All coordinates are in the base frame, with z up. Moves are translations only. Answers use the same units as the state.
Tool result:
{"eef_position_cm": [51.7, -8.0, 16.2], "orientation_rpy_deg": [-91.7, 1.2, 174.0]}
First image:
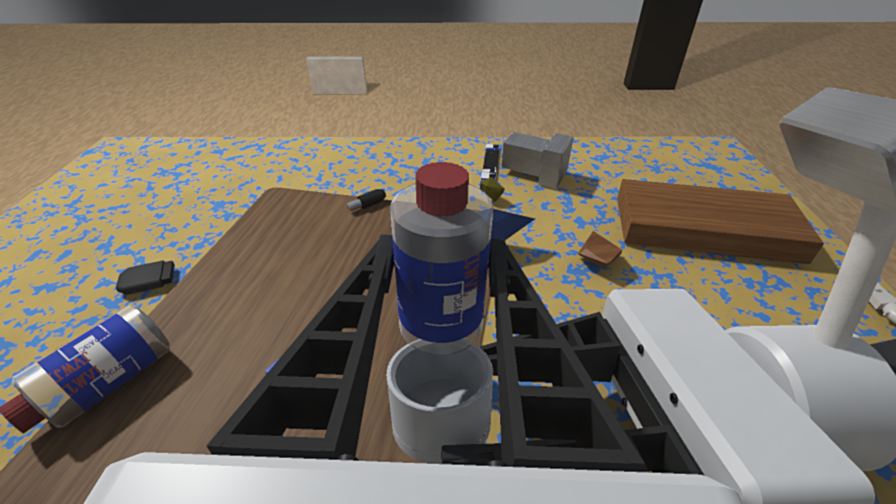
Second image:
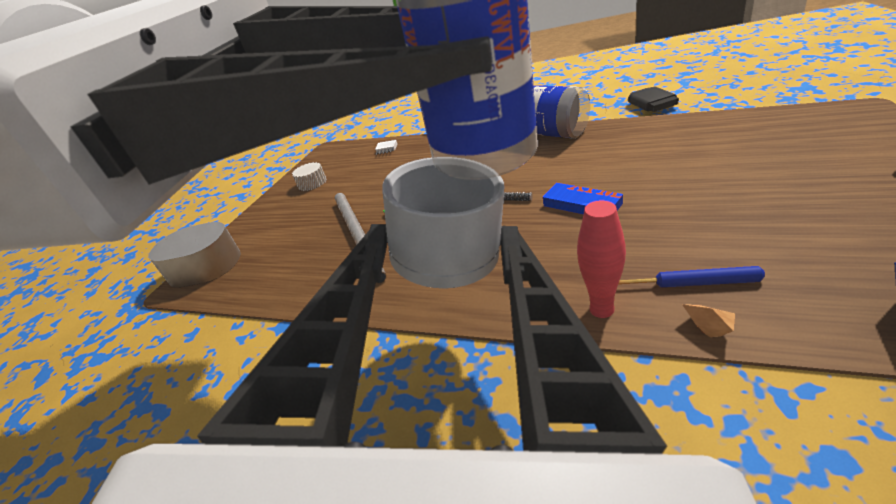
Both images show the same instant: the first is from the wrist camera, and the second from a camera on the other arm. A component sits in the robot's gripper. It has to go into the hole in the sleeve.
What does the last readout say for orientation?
[-91.7, 1.2, 174.0]
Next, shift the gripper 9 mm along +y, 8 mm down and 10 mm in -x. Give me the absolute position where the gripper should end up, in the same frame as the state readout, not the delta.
[50.7, -7.1, 15.4]
